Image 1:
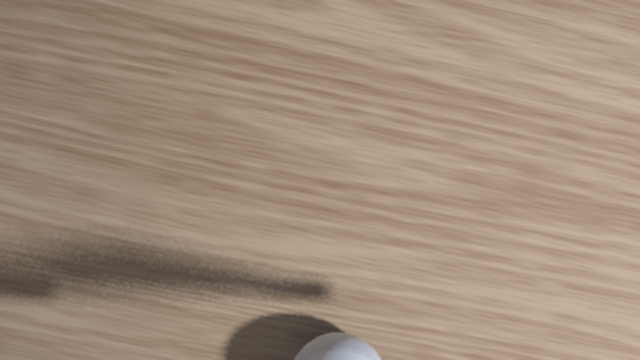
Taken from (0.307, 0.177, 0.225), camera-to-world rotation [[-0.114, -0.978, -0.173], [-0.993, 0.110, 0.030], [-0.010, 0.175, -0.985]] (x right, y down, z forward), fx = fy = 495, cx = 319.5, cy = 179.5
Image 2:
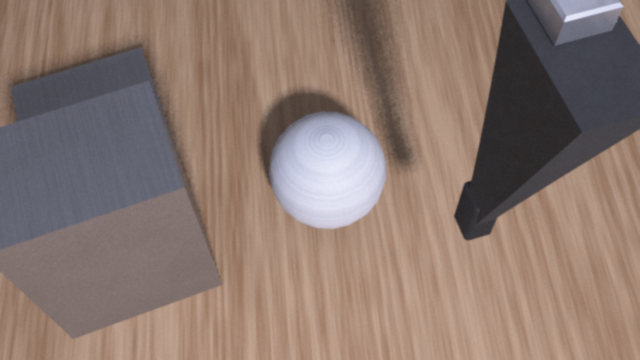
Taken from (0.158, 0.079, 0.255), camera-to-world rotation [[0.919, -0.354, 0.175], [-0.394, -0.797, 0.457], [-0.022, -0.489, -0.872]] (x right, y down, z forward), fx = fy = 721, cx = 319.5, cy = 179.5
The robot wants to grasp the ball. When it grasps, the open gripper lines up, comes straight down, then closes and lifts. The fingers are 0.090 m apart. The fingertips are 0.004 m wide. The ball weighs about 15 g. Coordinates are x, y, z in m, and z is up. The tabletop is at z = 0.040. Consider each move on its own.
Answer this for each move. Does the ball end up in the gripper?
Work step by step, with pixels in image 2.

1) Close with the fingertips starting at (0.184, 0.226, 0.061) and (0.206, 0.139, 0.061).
Open fingertips: (230, 84) and (407, 285)
Their height above the table: 0.021 m
Way in: clear.
The fingers overlap it by 0.015 m from their tips.
Width at the pads: 0.034 m
Once gripped, the pads press on it about 15° from head-on.
Weight: about 15 g
Center of mass: (327, 170), 0.006 m horizontally from the middle of where it's gripped
The pads can hold that.
Answer: Yes.

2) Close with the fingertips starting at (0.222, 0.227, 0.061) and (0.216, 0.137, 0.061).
Open fingertips: (332, 46) and (438, 277)
Their height above the table: 0.021 m
Way in: clear.
The fingers overlap it by 0.007 m from their tips.
They only catch its edge, so the first finger pushes it aside.
Answer: No.

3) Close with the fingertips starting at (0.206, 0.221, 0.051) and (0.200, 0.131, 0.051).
Open fingertips: (298, 91) and (395, 327)
Their height above the table: 0.011 m
Way in: clear.
The fingers overlap it by 0.026 m from their tips.
Width at the pads: 0.036 m
Once gripped, the pads press on it head-on.
Weight: about 15 g
Center of mass: (327, 170), 0.002 m horizontally from the middle of where it's gripped
The pads can hold that.
Answer: Yes.
